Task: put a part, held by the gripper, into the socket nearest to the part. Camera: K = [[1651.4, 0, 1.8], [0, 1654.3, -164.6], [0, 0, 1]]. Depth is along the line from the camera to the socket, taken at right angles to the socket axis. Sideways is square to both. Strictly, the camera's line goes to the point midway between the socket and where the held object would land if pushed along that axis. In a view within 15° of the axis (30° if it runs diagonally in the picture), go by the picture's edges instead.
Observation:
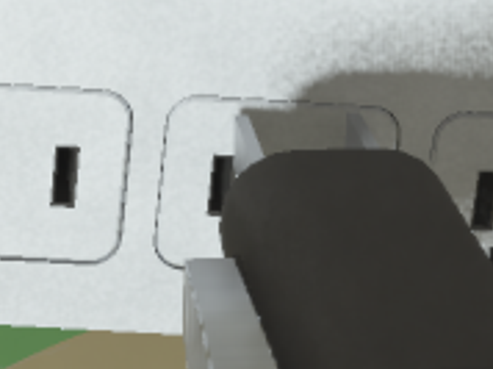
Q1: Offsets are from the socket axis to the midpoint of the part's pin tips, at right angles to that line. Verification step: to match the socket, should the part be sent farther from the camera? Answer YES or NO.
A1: YES
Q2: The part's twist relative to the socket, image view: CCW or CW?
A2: CCW
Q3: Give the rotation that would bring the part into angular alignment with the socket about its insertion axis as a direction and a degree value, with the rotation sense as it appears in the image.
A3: clockwise 5 deg
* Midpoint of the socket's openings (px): (276, 189)
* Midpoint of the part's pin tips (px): (295, 138)
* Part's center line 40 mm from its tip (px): (378, 321)
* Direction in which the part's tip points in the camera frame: [-0.02, -0.23, 0.97]
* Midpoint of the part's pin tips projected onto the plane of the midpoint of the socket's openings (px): (292, 131)
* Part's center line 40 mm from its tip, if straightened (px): (379, 320)
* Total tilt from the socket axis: 0 deg
